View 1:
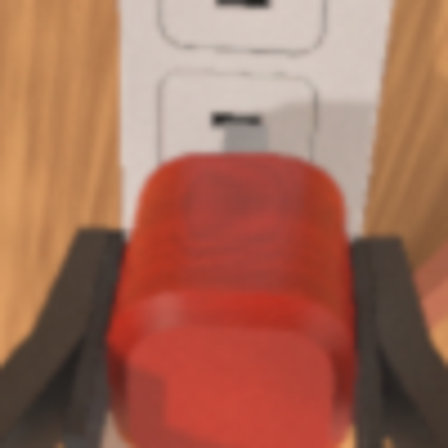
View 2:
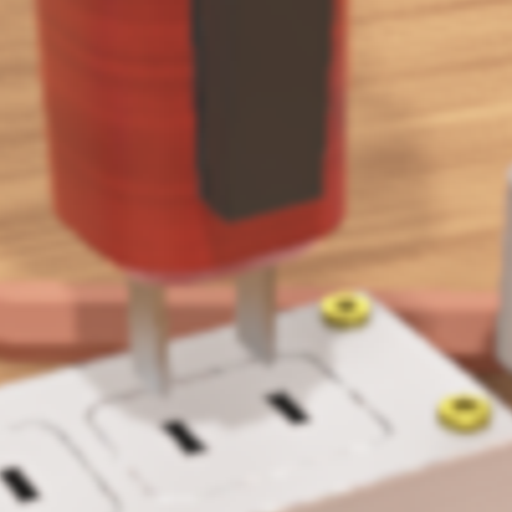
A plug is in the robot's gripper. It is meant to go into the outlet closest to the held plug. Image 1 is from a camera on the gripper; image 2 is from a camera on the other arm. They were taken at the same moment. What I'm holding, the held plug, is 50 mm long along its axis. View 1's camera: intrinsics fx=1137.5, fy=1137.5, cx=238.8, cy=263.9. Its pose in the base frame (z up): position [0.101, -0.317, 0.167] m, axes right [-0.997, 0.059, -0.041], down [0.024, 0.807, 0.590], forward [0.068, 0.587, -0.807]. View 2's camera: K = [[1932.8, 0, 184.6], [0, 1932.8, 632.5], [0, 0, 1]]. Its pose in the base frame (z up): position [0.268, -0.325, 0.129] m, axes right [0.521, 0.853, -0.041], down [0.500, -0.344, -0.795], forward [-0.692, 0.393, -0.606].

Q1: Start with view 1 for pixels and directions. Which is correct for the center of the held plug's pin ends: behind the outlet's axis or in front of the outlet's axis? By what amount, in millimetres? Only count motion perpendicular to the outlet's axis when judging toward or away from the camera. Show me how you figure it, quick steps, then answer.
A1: View 1: tip at (246, 166), outlet at (234, 158)
View 2: tip at (204, 369), outlet at (236, 422)
Let g be the gap along the axis, d the offset away from view 1's camera, and s the offset to the right in view 1
s ≈ 1.8 mm
In view 1 it looks 1.0 mm out along the axis: 0.51 g + 0.86 d - 0.01 s = 1.0
In view 2 it looks 5.8 mm out along the axis: 0.86 g + 0.22 d + 0.47 s = 5.8
Solving: g = 6.4 mm, d = -2.6 mm
Final answer: in front, 2.6 mm

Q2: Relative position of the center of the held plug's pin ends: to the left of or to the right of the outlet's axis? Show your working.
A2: Tip at (246, 166), outlet at (234, 158)
Gap along the axis ≈ 6.5 mm
Pushed straight in, it lands at (247, 143)
Its miss has a component of 11.9 px to the right
Scale that way ≈ 6.69 px/mm
Offset = 11.9 / 6.69 = 1.8 mm
Final answer: right
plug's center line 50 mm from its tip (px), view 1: (229, 405)
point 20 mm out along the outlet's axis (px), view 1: (228, 234)
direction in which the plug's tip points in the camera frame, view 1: [0.04, -0.59, 0.81]
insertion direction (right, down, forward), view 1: [0.04, -0.59, 0.81]
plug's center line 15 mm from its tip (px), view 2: (199, 241)
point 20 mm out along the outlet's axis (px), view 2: (231, 255)
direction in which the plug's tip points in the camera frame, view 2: [0.04, 0.79, 0.61]
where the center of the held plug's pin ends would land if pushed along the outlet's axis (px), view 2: (206, 421)

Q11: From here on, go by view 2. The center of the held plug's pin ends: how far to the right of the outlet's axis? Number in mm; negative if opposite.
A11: -3.2

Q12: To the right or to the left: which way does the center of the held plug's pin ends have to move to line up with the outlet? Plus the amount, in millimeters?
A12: right, 3.2 mm
